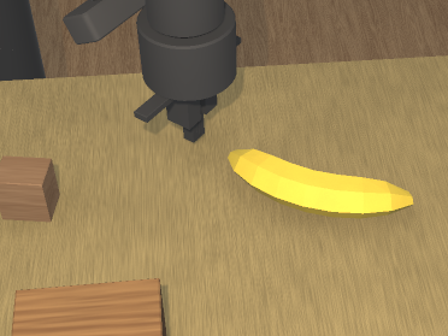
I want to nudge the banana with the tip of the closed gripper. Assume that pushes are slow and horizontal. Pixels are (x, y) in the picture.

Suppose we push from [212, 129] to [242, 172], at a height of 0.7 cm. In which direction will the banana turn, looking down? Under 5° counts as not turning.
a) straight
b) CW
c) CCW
c

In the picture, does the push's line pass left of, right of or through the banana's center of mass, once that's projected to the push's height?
Left of it

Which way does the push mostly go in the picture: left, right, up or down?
down
